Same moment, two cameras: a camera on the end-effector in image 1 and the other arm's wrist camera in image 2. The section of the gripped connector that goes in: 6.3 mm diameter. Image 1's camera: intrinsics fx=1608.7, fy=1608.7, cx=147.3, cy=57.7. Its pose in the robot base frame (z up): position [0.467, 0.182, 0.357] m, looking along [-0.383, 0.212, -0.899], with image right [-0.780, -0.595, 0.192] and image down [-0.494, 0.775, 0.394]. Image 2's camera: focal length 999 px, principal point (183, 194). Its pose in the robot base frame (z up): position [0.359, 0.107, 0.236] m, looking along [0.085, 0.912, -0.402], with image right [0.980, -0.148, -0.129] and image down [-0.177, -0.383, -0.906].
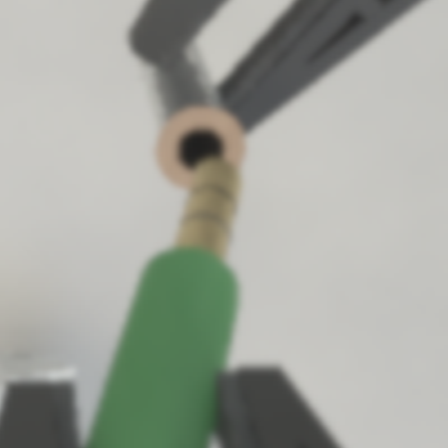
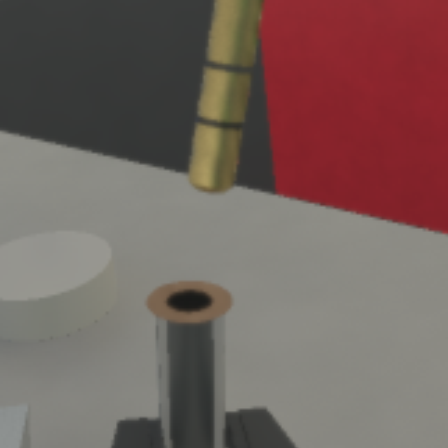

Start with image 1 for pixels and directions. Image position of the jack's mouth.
(200, 149)
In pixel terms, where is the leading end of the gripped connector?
(218, 178)
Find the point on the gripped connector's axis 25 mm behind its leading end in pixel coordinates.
(194, 270)
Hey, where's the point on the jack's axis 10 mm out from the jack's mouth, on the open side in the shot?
(210, 179)
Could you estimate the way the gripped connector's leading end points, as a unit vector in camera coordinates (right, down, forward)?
[0.15, -0.35, 0.93]
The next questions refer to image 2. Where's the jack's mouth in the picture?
(189, 301)
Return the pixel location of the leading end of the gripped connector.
(209, 189)
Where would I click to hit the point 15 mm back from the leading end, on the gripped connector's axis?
(226, 81)
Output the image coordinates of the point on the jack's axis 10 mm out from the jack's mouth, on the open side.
(188, 239)
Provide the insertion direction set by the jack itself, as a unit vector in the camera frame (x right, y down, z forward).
[0.02, 0.92, 0.39]
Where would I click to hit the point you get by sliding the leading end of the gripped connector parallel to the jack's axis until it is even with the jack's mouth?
(210, 309)
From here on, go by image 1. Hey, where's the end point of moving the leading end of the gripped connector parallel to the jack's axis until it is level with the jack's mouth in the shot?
(199, 122)
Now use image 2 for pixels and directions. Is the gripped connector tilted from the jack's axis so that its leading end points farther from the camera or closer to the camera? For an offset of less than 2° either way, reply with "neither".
closer
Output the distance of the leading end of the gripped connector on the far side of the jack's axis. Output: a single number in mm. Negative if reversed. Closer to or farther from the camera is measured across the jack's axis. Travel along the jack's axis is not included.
-2.7
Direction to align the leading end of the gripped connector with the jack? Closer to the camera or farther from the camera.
farther
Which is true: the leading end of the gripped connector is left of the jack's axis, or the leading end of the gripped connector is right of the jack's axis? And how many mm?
3.1 mm right
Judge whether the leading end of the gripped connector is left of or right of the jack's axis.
right
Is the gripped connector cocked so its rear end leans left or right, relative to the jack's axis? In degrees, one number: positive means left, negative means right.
-10
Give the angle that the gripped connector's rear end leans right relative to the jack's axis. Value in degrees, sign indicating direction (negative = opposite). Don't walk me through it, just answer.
10
